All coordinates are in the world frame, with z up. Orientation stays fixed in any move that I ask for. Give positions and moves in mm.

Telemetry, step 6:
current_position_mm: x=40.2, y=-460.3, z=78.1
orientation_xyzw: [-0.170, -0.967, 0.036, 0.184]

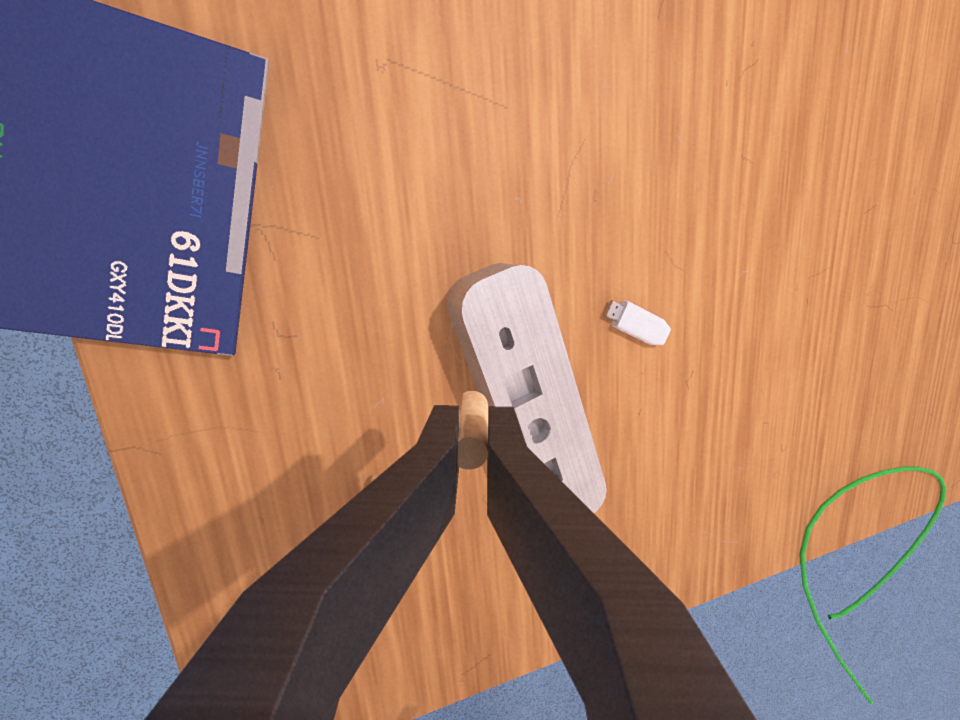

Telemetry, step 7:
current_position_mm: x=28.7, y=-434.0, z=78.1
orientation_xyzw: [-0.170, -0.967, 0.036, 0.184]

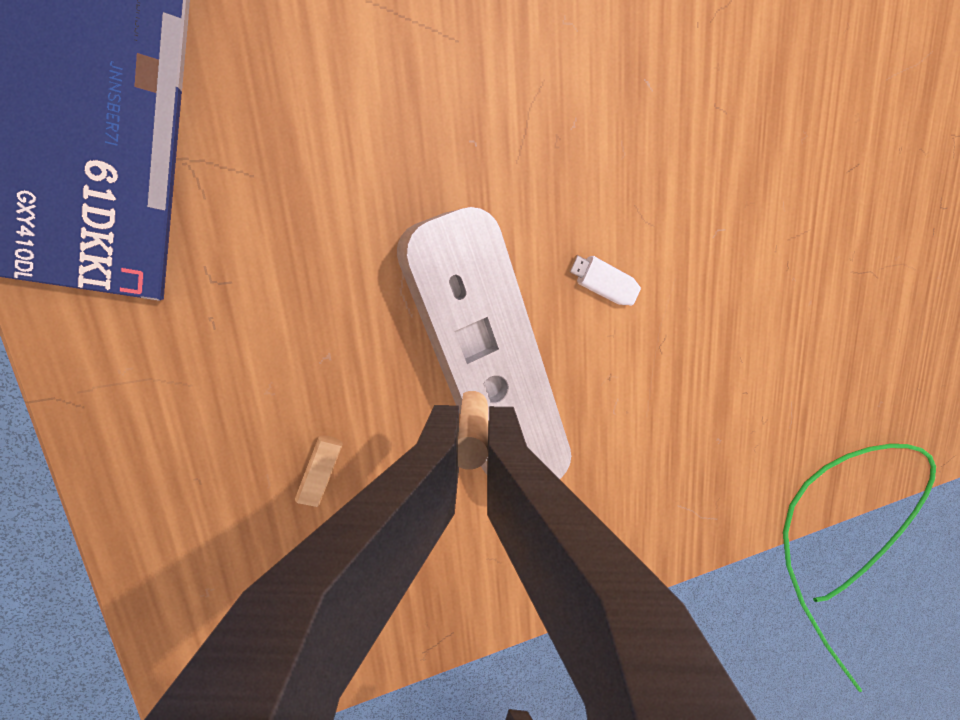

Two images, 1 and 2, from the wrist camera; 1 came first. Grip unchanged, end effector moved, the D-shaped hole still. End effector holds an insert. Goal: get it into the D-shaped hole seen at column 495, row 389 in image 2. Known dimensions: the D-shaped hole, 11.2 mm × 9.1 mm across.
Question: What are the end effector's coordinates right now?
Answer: x=28.7, y=-434.0, z=78.1
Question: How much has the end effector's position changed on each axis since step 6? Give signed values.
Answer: x=-11.5, y=26.3, z=0.0
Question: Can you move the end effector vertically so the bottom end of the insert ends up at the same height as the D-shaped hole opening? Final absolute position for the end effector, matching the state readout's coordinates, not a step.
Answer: x=28.7, y=-434.0, z=41.6
